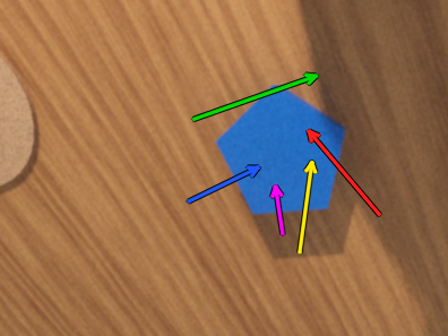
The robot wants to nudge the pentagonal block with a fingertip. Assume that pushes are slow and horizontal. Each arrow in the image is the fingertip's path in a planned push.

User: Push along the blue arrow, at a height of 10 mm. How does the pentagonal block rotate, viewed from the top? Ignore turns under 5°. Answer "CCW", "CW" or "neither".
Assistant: neither
